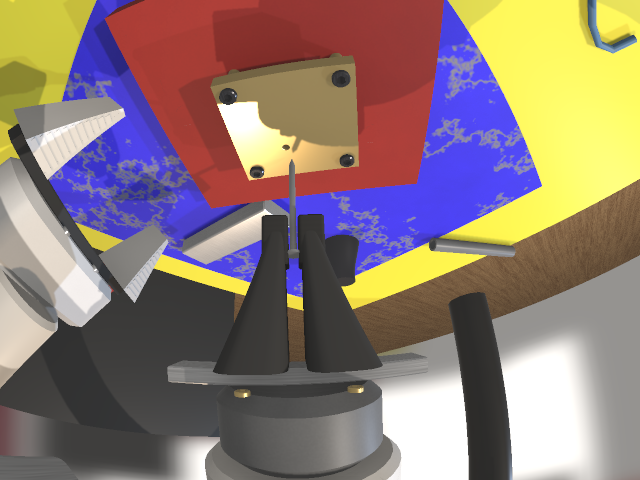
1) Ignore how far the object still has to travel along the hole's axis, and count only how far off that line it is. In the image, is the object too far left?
No

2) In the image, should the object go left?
Yes

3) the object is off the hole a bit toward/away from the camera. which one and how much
away, 5 mm

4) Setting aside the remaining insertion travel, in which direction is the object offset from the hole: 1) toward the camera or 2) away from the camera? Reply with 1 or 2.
2

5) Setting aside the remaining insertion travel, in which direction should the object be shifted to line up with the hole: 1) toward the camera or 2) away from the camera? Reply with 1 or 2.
1
